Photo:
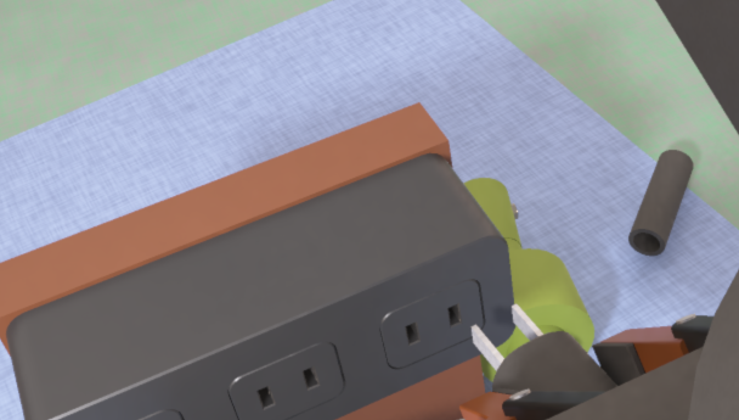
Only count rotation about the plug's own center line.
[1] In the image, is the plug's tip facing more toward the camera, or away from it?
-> Away
